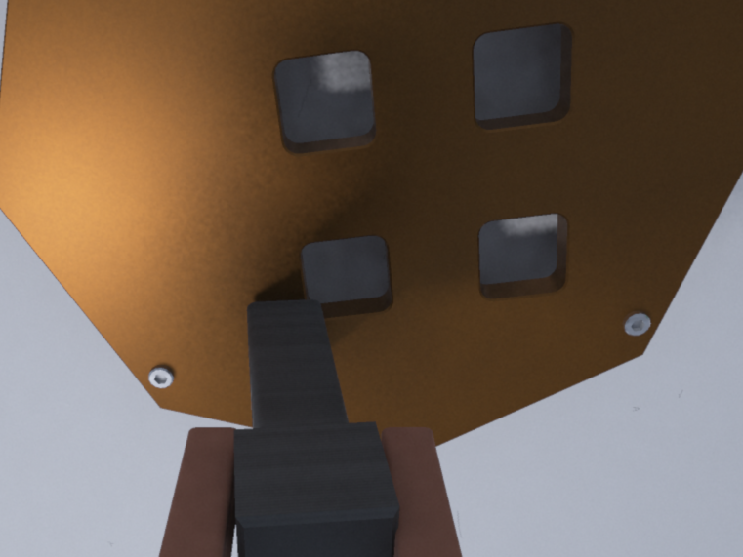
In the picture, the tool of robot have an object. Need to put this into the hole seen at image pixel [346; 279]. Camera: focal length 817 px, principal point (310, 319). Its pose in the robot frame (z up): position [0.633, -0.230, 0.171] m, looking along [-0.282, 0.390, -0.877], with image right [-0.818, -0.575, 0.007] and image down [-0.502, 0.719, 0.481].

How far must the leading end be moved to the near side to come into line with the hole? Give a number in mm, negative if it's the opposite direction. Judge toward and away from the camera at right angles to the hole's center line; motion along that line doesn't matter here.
11.1
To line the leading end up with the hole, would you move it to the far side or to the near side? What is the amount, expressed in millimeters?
11.1 mm to the near side
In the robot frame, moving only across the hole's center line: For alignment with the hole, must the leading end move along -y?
Yes
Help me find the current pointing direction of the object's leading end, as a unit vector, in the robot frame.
[0.06, 0.06, -1.00]
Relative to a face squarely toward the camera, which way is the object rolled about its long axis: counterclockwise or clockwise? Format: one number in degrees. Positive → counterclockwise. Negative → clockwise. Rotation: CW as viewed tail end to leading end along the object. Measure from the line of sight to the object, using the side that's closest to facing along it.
-6.1
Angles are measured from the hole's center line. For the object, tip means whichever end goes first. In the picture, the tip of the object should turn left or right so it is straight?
right
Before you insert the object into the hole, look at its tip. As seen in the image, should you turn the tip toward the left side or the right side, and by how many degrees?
The right side, 5.1 degrees
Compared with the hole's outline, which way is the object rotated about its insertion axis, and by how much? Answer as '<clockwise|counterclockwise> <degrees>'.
clockwise 7.3
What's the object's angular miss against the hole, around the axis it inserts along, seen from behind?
7.3 degrees clockwise
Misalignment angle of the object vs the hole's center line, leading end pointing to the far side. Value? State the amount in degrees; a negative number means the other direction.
0.7
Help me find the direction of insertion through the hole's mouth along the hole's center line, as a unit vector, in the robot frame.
[0.00, 0.00, -1.00]
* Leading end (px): (284, 333)
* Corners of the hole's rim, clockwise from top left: (298, 245), (385, 234), (392, 311), (309, 321)
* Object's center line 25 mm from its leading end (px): (293, 399)
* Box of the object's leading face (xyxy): [246, 299, 321, 366]
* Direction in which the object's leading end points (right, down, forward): [-0.10, -0.47, 0.88]
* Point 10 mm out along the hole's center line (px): (349, 301)
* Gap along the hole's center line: 2.5 mm
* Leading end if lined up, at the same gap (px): (347, 284)
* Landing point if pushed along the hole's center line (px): (284, 327)
